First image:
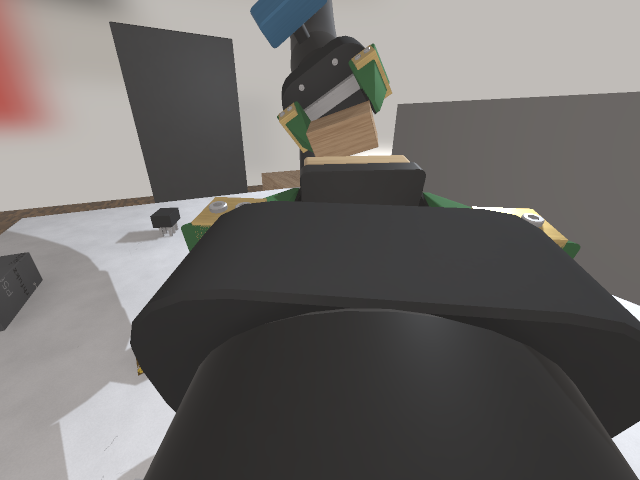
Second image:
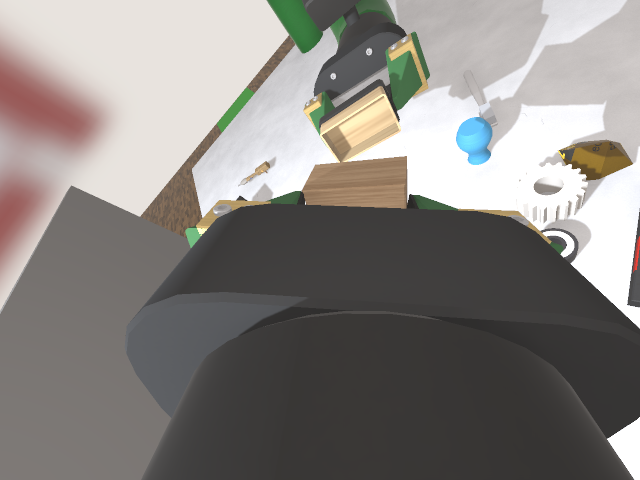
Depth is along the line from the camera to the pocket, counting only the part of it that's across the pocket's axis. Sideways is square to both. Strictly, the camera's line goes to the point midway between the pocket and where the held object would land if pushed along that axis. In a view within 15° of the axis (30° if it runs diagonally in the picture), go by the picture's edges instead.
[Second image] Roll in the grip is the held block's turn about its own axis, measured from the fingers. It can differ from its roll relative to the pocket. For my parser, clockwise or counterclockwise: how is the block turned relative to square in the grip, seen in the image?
counterclockwise
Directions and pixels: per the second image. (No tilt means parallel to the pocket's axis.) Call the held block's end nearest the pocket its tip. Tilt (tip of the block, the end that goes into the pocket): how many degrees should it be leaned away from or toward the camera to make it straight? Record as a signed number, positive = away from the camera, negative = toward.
-5°
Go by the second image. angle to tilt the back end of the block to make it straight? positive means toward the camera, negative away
-5°
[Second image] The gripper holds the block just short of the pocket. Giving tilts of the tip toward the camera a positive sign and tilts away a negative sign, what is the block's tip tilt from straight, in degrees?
-5°
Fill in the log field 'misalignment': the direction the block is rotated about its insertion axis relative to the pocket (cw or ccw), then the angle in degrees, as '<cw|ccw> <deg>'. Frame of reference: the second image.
cw 20
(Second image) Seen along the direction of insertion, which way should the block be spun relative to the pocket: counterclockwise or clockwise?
It should be spun counterclockwise.
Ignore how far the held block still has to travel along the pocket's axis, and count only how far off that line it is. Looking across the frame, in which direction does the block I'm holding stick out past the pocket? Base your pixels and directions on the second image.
To the left.
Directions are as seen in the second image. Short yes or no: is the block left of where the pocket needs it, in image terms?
Yes
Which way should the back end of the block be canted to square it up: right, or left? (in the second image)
It should be canted right.
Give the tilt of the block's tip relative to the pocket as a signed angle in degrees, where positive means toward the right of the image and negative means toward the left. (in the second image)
+12°
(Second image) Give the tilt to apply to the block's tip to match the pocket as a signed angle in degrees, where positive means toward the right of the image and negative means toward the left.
-12°
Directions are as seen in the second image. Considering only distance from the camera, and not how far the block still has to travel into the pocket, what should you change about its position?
Move it farther from the camera
